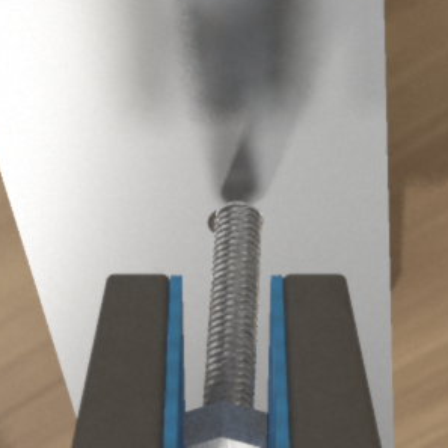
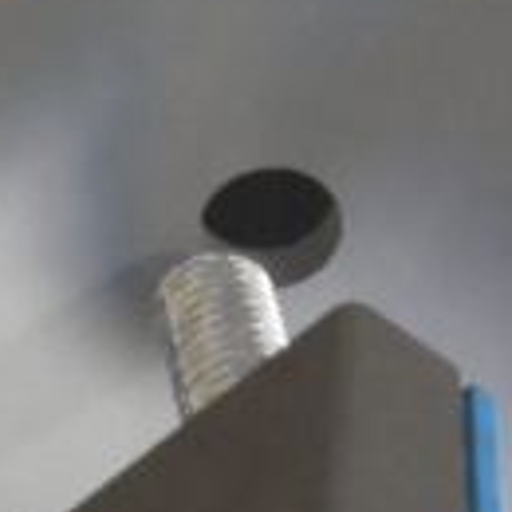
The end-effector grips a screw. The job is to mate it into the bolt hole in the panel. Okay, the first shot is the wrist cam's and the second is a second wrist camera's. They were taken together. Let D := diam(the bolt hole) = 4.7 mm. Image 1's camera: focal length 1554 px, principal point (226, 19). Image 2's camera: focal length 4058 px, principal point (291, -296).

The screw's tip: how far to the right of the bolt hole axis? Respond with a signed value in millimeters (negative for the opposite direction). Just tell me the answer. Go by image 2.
-2.2
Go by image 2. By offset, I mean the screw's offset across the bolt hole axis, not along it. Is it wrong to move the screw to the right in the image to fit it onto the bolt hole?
No
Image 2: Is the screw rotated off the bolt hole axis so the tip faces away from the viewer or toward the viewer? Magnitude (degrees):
toward, 3°
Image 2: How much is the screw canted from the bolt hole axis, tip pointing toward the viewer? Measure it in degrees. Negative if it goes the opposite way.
3
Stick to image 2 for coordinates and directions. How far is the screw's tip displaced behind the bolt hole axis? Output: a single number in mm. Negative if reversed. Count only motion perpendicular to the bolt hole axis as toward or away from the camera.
1.6
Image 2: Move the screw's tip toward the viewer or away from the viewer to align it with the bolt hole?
toward
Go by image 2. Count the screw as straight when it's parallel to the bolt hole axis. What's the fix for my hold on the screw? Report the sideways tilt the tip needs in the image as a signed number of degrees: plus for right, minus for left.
5°
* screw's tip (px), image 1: (238, 214)
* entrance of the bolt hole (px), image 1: (235, 222)
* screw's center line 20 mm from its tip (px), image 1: (226, 435)
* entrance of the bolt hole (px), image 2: (270, 228)
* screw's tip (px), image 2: (213, 299)
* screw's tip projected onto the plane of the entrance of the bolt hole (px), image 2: (210, 278)
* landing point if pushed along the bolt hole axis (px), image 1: (238, 202)
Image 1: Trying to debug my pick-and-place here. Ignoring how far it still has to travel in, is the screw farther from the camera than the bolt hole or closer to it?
Closer
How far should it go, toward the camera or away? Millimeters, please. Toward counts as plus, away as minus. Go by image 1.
-2.6 mm
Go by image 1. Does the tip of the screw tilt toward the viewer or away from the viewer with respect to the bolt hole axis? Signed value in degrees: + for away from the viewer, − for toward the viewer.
-1
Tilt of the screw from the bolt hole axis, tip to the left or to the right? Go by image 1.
right
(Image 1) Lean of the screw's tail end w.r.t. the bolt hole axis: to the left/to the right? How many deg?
left, 5°
